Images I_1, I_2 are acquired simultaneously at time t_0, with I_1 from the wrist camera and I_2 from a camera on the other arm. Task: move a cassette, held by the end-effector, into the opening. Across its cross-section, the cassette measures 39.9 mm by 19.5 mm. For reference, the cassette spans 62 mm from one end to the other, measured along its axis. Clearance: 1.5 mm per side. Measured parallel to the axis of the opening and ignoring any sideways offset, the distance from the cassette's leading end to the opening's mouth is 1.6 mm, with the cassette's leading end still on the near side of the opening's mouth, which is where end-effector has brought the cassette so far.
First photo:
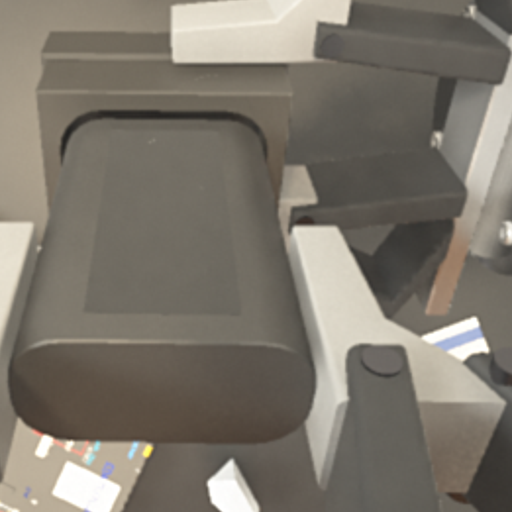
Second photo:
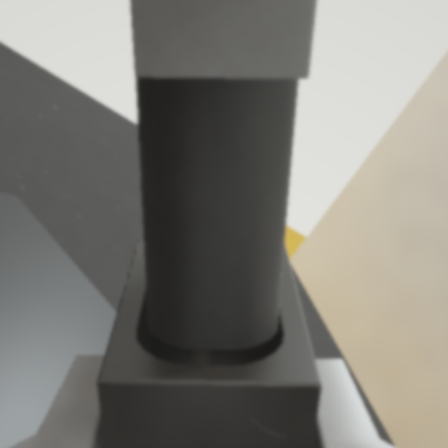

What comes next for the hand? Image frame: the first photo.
It's lined up and straight, so push it straight in.
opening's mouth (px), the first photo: (163, 160)
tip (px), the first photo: (164, 162)
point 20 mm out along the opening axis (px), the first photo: (162, 213)
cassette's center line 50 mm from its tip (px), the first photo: (162, 331)
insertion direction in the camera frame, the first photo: [0.02, -0.57, 0.82]
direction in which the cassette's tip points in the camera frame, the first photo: [0.02, -0.57, 0.82]
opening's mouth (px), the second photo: (210, 295)
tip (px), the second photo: (213, 287)
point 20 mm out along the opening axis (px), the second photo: (212, 176)
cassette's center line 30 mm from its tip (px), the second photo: (216, 92)
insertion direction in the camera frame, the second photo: [-0.01, 0.84, 0.55]
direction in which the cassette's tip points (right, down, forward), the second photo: [-0.01, 0.83, 0.55]
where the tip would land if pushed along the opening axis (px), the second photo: (212, 296)
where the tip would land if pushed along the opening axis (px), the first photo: (164, 158)
